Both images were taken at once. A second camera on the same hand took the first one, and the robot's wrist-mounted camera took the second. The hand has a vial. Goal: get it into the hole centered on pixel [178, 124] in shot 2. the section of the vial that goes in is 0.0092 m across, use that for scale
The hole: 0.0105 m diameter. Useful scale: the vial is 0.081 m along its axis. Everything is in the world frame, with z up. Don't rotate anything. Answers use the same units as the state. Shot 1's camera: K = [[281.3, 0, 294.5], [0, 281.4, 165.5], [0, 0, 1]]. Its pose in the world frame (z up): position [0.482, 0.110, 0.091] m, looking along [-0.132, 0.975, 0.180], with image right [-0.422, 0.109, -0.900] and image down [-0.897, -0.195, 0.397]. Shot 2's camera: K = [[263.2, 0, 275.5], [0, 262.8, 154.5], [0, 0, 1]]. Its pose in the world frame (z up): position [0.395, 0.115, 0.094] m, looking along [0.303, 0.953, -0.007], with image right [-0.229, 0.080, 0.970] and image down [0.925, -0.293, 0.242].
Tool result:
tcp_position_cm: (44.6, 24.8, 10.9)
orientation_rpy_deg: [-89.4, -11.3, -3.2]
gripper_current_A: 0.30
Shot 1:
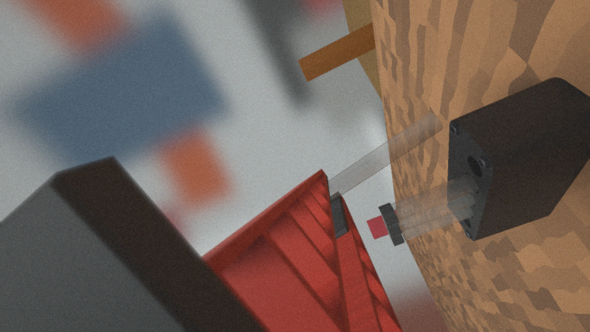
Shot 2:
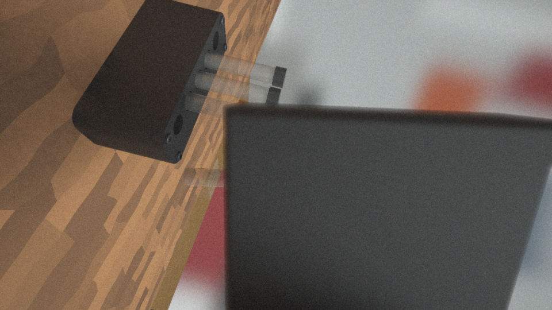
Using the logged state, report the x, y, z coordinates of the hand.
(44.6, 24.8, 10.9)

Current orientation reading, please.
[-89.4, -11.3, -3.2]

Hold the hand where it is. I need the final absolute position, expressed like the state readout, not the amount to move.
(44.6, 24.8, 10.9)
